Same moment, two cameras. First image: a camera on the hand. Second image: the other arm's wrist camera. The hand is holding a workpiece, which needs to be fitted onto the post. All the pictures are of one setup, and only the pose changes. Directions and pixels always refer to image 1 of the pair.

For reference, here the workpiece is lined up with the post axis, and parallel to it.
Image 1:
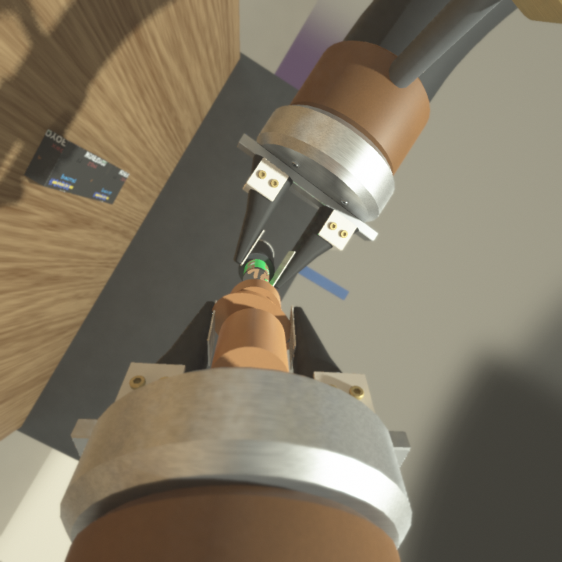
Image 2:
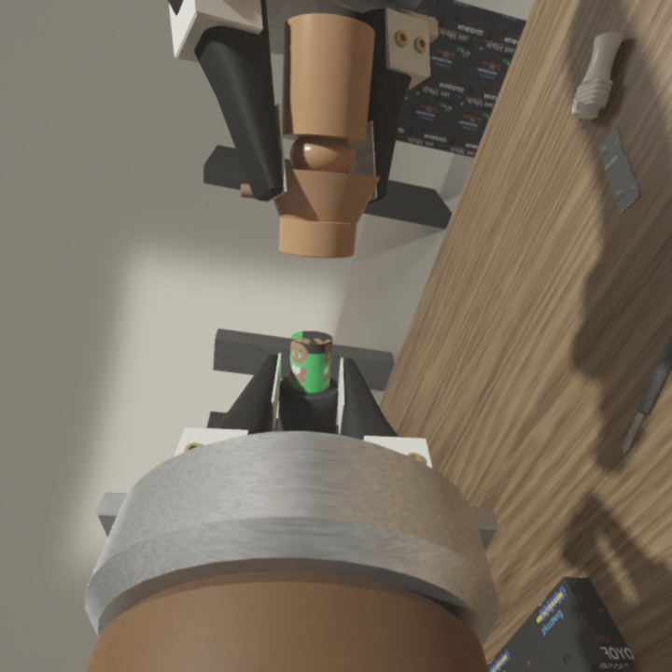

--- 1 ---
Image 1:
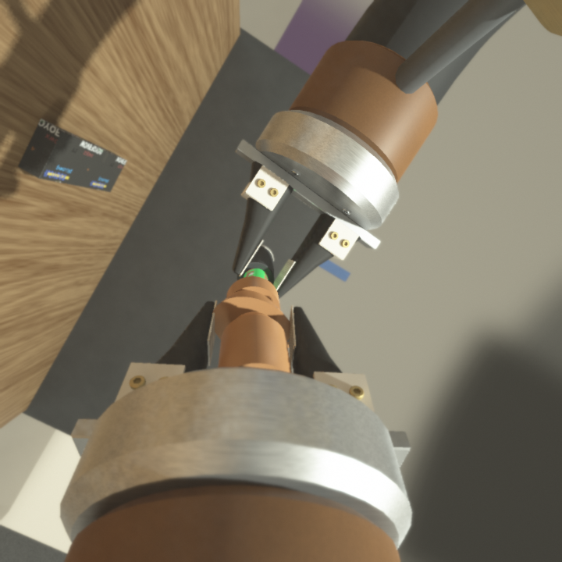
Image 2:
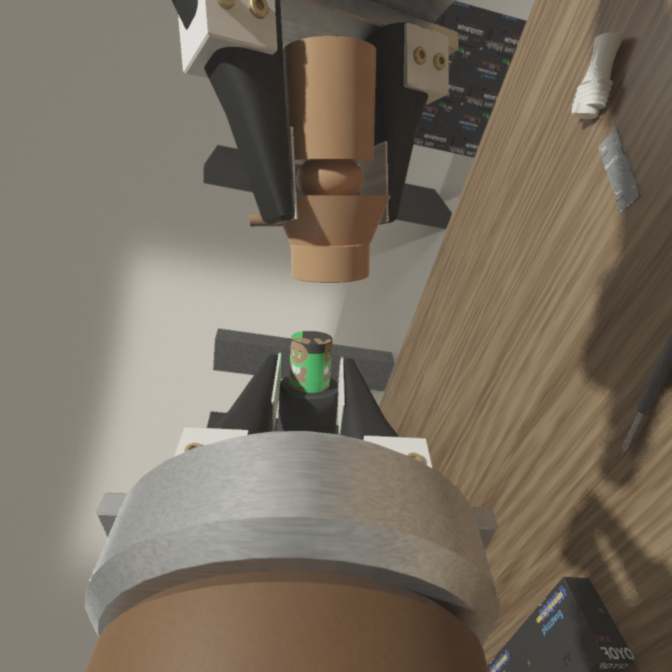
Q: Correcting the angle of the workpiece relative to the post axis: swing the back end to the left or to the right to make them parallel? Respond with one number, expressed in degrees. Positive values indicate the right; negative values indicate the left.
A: -3.1

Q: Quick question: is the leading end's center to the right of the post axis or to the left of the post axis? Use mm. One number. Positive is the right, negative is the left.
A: -1
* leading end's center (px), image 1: (252, 299)
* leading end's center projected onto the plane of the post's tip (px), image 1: (254, 279)
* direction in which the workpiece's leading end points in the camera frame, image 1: [-0.08, -0.46, 0.89]

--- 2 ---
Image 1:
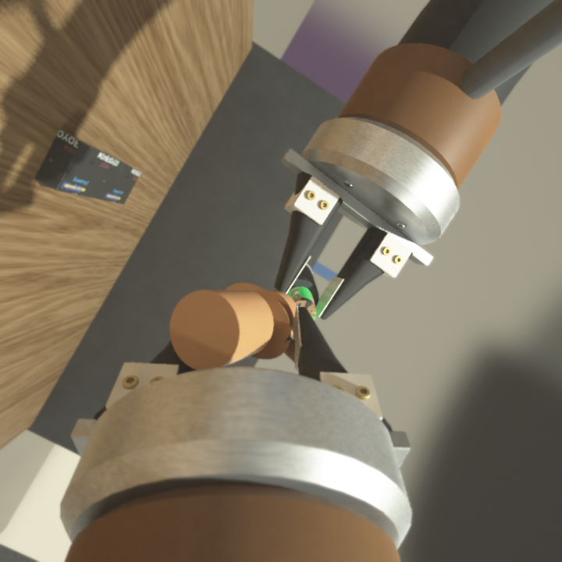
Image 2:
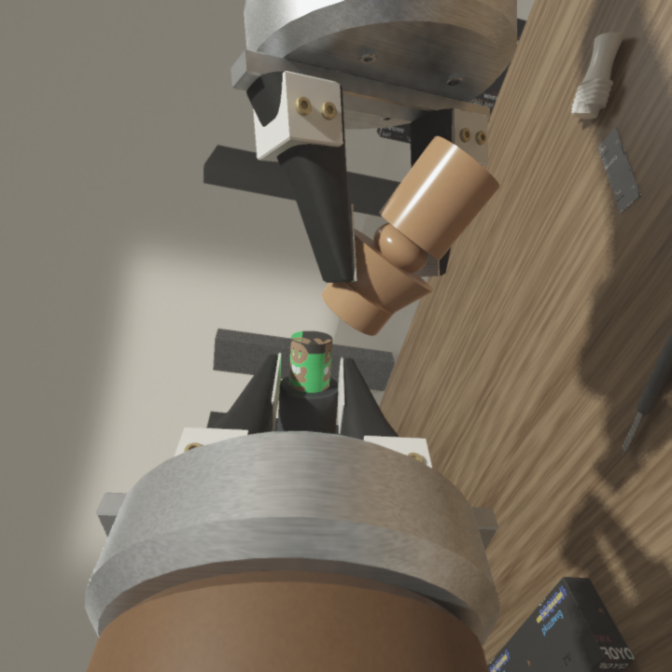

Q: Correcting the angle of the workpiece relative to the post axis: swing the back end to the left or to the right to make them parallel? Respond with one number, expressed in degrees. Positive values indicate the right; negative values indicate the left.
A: 19.5

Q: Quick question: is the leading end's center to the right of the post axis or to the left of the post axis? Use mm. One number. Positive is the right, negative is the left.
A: -13
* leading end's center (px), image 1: (274, 316)
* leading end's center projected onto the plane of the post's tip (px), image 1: (274, 309)
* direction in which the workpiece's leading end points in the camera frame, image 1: [0.36, 0.01, 0.93]

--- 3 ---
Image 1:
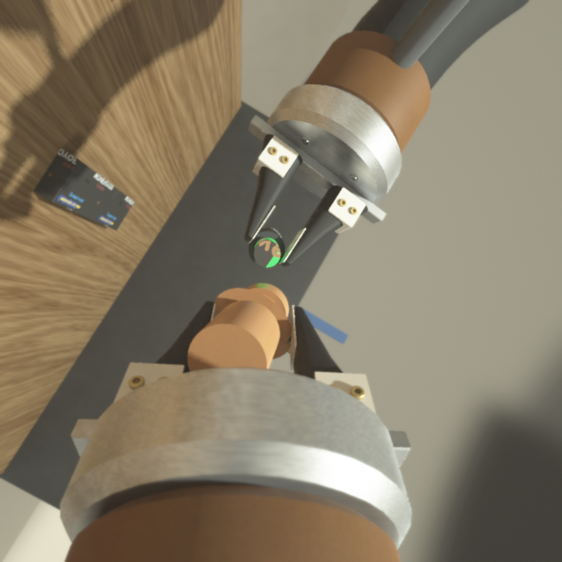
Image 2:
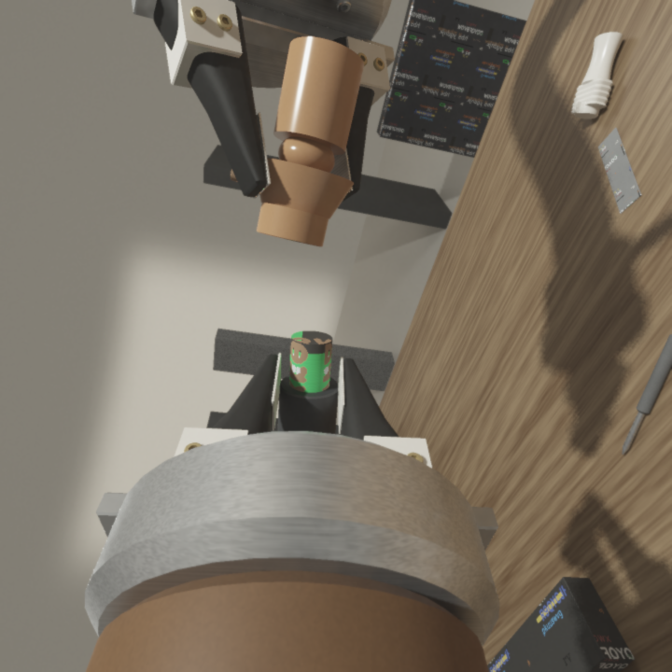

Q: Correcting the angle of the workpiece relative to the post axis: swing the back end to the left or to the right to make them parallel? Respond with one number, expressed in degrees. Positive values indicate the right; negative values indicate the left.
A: 10.9

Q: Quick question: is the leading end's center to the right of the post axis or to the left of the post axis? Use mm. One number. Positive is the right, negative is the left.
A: -3
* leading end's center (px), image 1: (263, 308)
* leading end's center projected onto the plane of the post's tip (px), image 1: (262, 292)
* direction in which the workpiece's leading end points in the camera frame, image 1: [0.14, -0.21, 0.97]
